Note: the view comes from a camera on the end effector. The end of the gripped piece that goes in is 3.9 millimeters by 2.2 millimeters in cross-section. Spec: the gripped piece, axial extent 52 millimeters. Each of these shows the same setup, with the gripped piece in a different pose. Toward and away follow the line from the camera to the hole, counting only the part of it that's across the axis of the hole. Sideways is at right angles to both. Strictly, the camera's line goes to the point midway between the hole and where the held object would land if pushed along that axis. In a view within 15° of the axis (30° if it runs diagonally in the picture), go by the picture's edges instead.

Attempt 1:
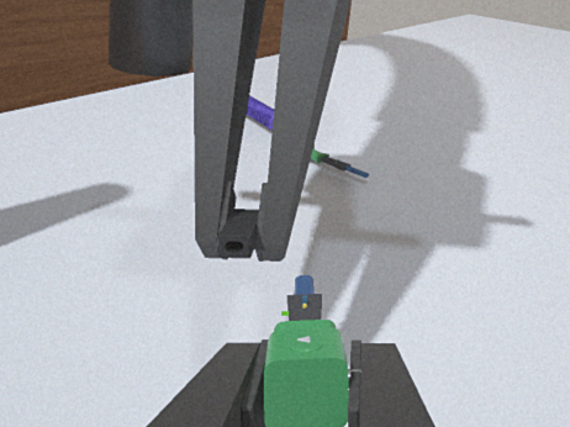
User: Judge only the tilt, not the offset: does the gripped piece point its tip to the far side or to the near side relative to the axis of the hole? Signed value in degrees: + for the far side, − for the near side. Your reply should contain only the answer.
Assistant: 5

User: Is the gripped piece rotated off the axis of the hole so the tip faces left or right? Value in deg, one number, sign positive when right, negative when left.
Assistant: -2

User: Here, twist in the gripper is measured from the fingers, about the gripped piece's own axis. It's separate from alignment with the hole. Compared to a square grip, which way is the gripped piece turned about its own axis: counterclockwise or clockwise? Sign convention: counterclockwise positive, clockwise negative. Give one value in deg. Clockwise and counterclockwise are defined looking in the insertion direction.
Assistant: 0

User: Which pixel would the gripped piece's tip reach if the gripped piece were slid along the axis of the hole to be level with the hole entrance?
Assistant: (305, 269)

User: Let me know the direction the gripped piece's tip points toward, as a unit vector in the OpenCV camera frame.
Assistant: [-0.09, -0.04, 1.00]

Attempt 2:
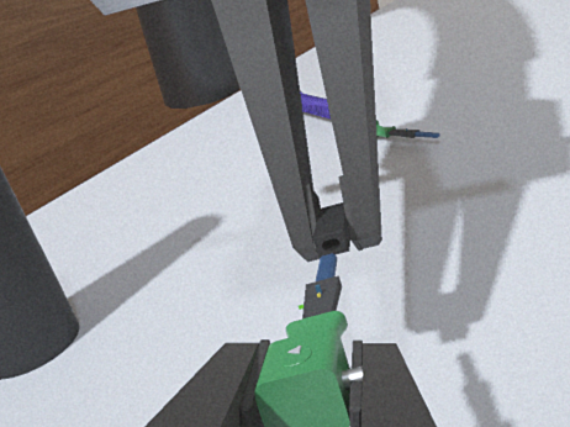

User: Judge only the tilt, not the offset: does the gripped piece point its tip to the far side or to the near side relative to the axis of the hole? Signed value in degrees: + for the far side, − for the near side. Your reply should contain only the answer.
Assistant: 0

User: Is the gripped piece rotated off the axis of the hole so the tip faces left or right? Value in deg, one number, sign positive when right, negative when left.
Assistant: 0

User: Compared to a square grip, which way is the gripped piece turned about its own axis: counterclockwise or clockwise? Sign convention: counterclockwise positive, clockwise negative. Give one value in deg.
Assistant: 16

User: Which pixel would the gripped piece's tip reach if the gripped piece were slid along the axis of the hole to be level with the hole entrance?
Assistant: (331, 244)

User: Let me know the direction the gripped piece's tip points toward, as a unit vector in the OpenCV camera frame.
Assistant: [0.02, -0.16, 0.99]

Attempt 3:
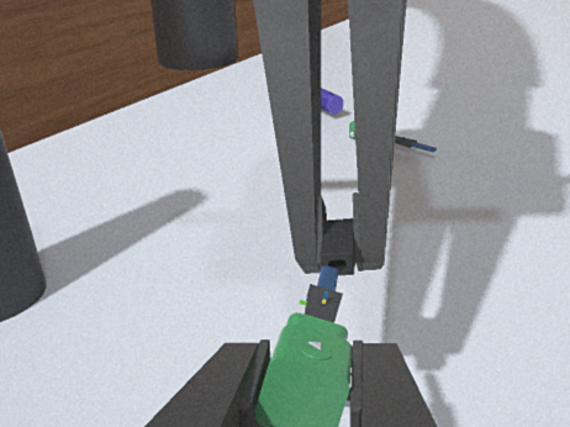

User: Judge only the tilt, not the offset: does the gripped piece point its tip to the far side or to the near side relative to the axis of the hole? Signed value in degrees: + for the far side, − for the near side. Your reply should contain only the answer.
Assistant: 5

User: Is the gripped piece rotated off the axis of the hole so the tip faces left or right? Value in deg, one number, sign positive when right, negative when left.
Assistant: 1

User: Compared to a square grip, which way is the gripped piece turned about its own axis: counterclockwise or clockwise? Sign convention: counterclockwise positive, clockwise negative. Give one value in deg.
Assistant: -16

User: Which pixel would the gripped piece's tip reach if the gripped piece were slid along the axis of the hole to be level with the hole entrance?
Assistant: (330, 264)

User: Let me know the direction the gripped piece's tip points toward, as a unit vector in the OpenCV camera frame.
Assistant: [0.03, -0.09, 1.00]

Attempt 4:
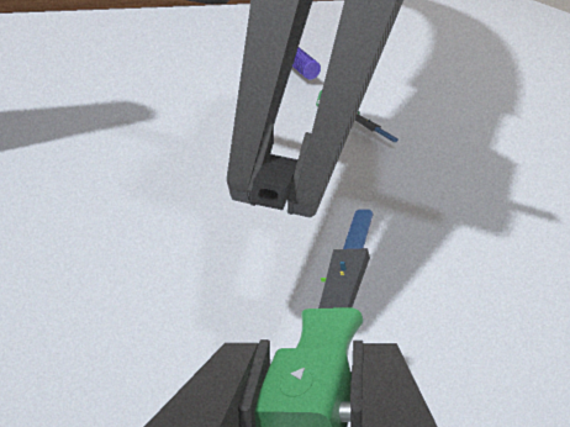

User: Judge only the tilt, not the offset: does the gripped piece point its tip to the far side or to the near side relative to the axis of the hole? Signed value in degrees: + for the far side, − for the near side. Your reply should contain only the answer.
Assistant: -18

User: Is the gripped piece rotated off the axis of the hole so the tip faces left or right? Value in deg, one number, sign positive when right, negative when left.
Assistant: 5

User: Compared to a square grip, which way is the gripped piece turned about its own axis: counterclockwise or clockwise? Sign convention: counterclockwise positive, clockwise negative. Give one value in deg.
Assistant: 11

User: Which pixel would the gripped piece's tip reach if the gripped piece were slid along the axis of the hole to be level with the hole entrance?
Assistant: (364, 212)

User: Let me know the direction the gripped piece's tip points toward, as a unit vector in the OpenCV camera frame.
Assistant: [0.18, -0.44, 0.88]

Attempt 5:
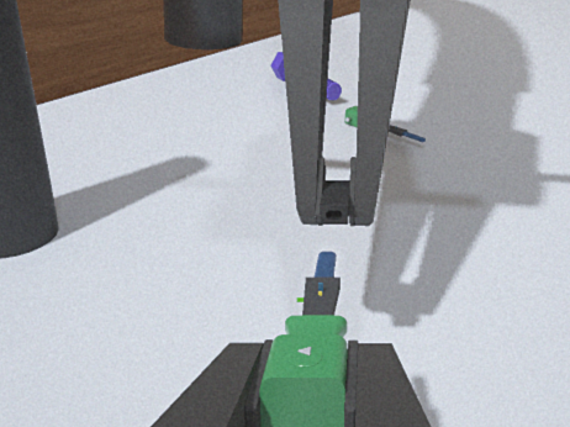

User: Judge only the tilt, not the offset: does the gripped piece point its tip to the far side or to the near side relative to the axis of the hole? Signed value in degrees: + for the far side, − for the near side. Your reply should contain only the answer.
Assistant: 0

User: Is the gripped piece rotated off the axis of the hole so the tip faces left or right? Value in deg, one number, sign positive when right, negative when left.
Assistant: 0

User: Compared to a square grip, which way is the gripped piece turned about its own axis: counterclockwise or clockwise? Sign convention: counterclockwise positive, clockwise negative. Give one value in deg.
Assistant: 0

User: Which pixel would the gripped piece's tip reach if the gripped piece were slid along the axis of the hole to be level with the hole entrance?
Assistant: (333, 215)

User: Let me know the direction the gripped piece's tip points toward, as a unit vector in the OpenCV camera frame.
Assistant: [0.02, -0.18, 0.98]

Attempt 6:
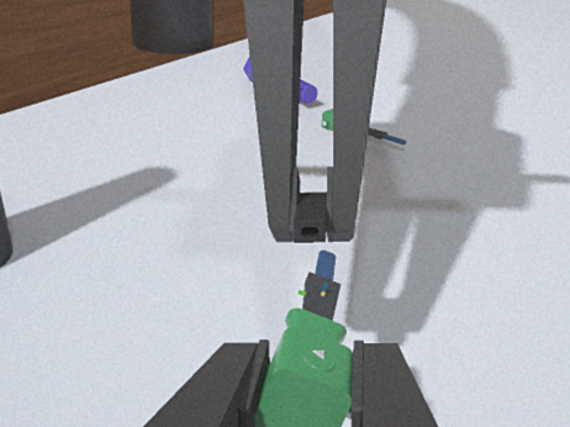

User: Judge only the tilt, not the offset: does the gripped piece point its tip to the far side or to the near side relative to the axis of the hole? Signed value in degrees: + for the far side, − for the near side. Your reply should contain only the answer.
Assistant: 0

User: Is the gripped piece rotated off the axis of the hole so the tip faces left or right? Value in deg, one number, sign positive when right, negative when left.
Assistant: 2

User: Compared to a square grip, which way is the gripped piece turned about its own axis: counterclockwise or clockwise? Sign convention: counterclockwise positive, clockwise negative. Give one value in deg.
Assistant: -22

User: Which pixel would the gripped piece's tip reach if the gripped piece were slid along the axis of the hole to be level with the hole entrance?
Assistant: (328, 237)

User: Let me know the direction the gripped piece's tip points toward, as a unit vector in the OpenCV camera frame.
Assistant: [0.02, -0.18, 0.98]

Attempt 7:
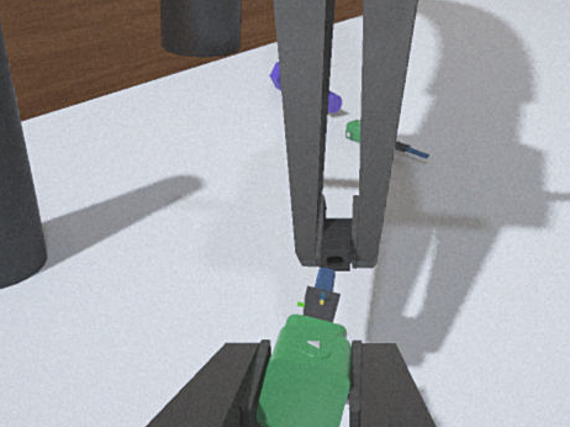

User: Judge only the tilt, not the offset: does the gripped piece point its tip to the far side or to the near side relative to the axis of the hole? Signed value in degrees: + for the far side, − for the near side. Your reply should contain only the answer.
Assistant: 6

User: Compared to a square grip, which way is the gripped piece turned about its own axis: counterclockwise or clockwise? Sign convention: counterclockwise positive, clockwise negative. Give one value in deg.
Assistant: -14

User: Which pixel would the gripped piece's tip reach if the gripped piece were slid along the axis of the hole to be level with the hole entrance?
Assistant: (330, 247)

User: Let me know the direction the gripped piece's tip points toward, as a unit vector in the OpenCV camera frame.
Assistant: [0.01, -0.08, 1.00]

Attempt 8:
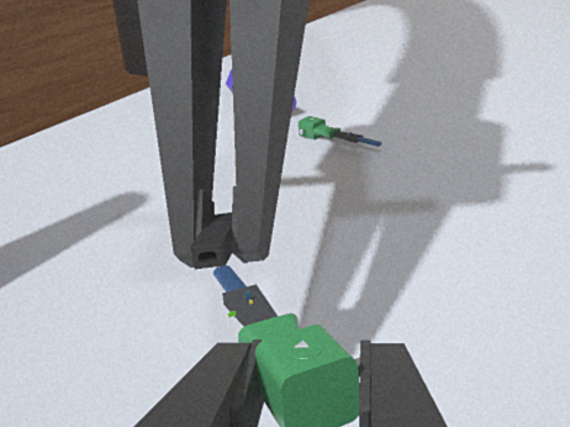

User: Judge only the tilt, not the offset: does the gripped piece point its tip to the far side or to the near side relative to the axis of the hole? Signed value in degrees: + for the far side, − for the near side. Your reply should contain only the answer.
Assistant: 17

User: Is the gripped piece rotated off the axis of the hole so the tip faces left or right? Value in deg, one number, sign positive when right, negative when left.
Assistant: -22

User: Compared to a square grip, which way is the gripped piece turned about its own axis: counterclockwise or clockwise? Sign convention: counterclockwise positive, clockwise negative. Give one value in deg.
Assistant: 5

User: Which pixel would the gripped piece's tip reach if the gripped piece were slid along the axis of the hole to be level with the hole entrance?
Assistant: (232, 252)

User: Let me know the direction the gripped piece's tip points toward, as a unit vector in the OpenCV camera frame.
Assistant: [-0.44, -0.12, 0.89]
